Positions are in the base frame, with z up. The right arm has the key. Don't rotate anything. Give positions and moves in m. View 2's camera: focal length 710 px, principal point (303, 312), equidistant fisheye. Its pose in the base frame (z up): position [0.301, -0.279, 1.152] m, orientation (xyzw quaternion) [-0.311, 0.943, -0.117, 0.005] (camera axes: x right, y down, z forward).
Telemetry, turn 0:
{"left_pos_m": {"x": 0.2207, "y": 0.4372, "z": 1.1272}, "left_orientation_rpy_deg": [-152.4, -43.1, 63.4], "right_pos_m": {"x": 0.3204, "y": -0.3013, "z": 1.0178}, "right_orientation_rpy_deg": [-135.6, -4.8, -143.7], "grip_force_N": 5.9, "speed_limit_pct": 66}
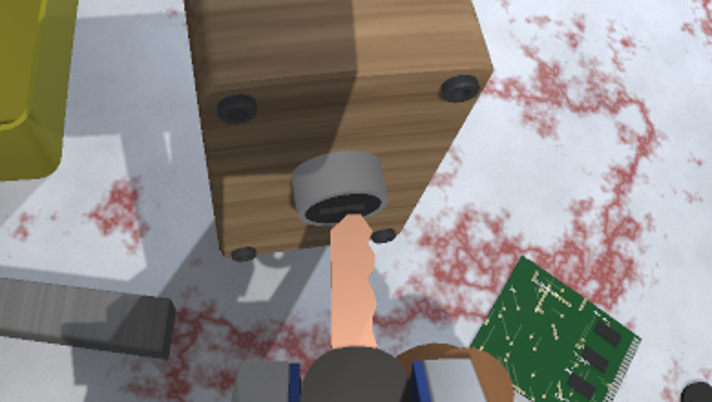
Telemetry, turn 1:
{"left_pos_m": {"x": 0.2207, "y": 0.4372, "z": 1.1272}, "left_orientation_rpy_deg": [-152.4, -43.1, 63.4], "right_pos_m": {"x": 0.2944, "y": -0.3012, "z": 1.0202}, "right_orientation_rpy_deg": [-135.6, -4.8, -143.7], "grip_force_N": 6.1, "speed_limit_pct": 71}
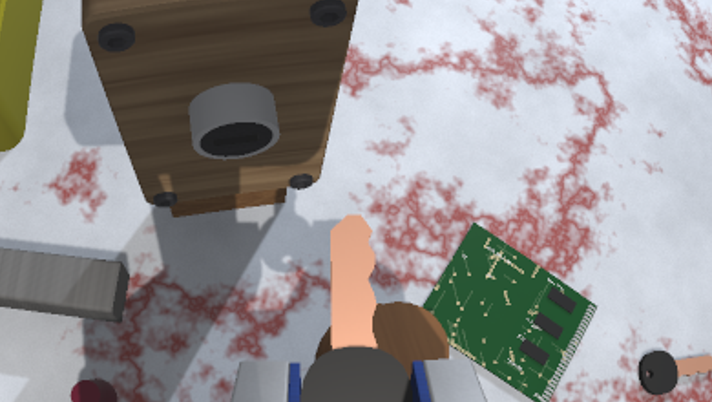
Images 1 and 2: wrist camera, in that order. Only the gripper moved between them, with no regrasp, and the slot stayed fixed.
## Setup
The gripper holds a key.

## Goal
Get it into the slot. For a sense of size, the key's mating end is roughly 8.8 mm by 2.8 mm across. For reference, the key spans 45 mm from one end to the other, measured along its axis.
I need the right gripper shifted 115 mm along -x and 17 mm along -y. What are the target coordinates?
{"x": 0.1794, "y": -0.3182, "z": 1.0202}
